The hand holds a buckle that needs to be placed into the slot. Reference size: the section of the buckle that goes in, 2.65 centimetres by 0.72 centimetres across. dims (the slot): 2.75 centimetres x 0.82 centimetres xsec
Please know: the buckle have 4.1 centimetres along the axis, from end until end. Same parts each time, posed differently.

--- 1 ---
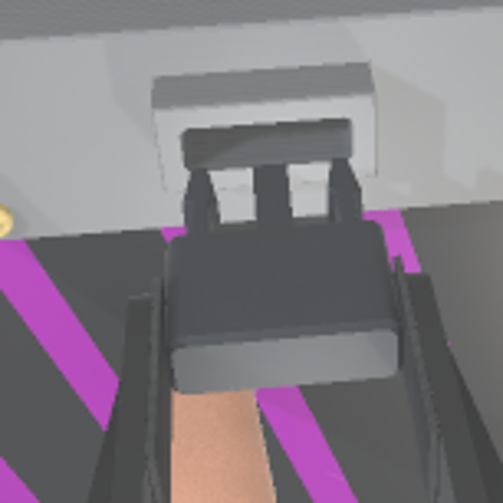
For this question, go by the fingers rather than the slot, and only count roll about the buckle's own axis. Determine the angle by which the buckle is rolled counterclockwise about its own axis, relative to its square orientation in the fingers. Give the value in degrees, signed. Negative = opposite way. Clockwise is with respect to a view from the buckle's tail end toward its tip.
0

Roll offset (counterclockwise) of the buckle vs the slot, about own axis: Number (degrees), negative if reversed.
0

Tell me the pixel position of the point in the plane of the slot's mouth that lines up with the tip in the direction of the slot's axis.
(268,145)

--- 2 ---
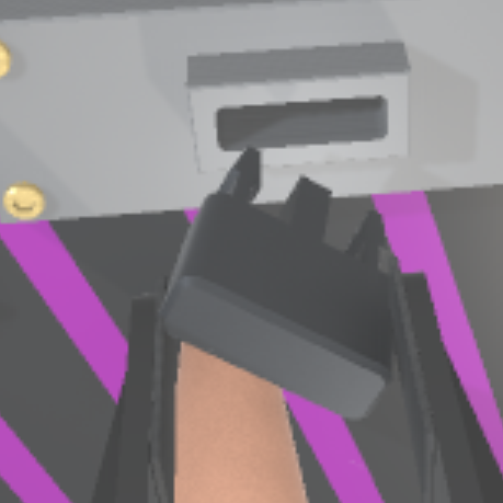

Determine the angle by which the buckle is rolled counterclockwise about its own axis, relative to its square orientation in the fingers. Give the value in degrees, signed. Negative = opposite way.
-31

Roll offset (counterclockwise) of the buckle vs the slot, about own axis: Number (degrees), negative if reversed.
-31

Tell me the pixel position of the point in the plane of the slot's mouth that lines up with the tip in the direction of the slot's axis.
(300,155)

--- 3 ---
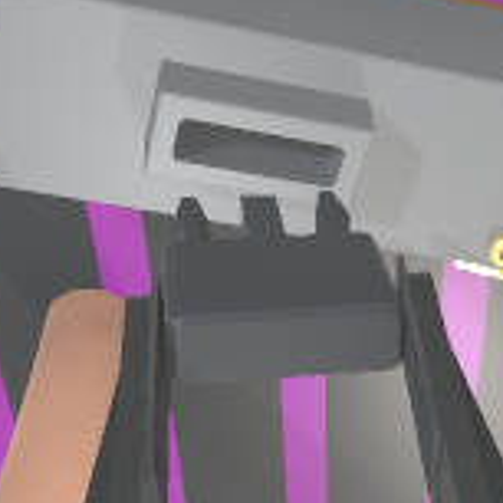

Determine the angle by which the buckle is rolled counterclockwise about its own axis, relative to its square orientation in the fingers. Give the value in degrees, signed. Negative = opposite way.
-4

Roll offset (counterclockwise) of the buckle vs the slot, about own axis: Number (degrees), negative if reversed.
13

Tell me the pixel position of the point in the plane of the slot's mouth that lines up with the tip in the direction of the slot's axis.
(254,168)
